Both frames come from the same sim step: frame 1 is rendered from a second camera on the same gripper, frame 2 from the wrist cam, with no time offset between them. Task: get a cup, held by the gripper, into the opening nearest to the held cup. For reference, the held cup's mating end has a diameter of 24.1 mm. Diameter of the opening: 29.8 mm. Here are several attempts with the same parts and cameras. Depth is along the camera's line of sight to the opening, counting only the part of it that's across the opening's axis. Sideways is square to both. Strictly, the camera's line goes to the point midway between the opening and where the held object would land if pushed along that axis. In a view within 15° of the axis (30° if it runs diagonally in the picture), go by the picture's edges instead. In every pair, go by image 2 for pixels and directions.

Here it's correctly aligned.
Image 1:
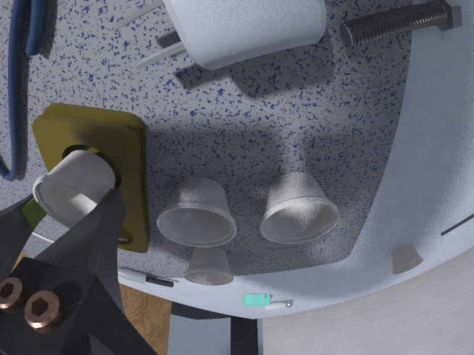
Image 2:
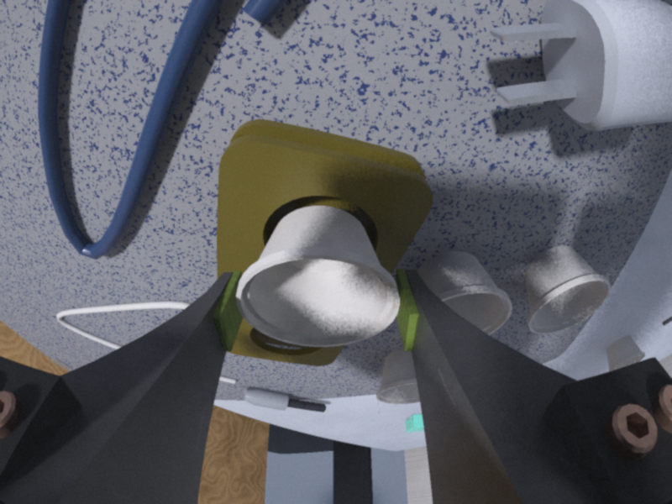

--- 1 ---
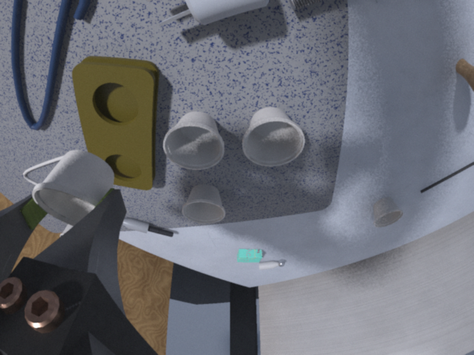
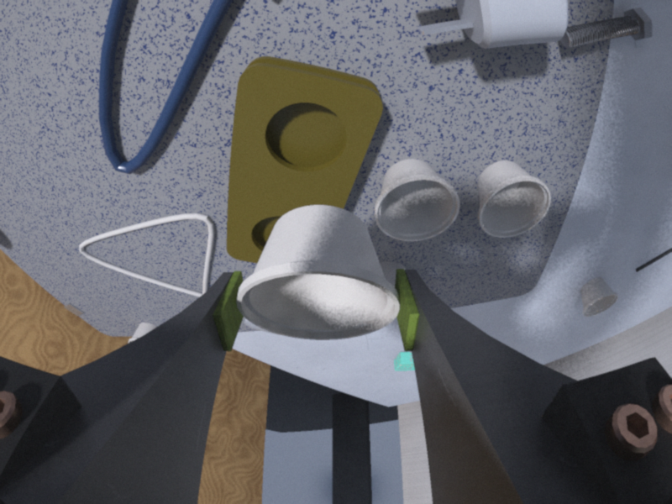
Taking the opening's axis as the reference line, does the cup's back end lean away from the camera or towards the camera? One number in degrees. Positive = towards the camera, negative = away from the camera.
-4.8
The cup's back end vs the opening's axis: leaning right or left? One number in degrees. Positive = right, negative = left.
0.0

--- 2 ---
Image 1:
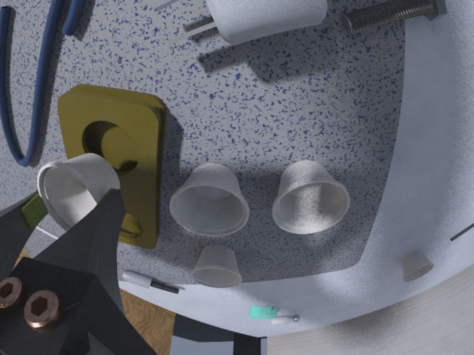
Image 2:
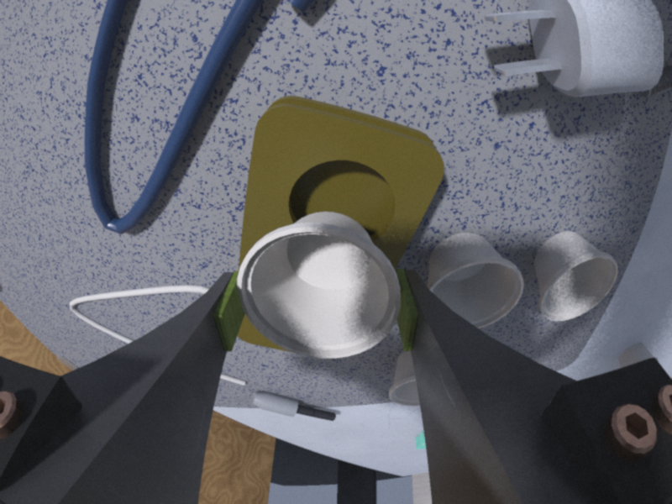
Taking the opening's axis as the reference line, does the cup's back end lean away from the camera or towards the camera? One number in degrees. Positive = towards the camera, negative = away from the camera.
+10.6
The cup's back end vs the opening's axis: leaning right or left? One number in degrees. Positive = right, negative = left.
-4.4

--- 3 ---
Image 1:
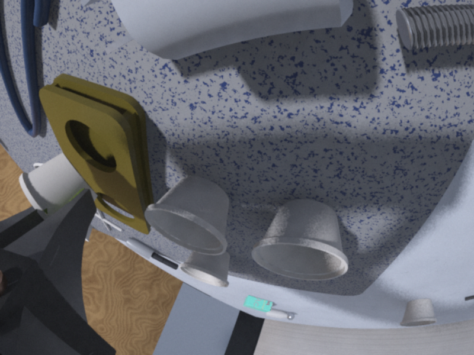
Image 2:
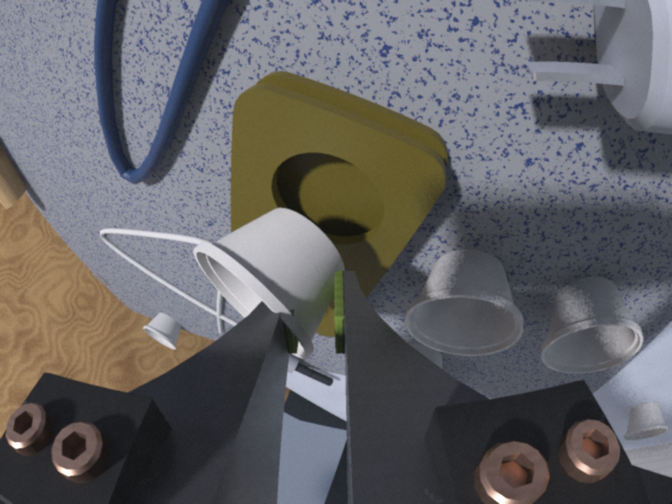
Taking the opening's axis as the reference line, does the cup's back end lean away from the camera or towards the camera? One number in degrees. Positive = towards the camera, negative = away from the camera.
-10.8
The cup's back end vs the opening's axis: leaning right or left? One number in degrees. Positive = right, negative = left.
-16.2

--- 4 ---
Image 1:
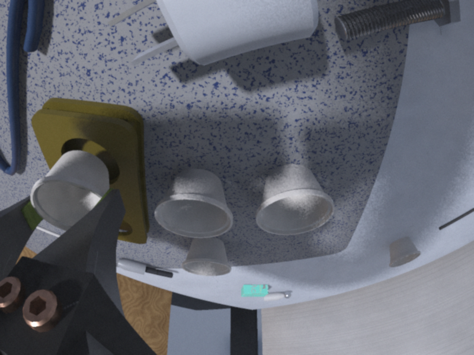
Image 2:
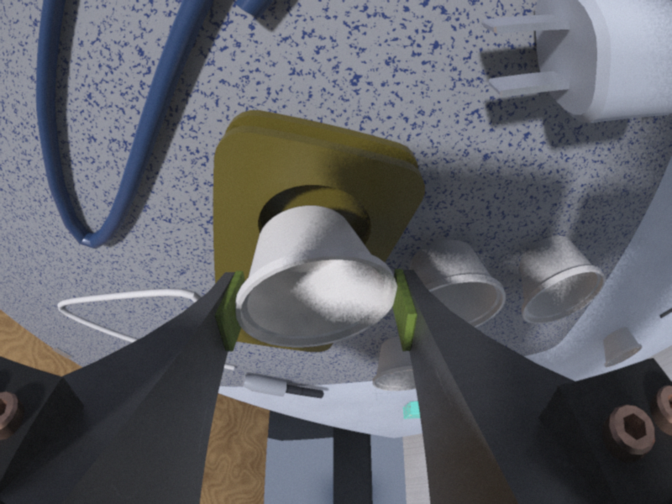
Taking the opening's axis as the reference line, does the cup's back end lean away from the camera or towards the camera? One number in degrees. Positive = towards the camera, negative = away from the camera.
+1.9
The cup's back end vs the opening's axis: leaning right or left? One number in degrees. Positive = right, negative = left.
+11.2
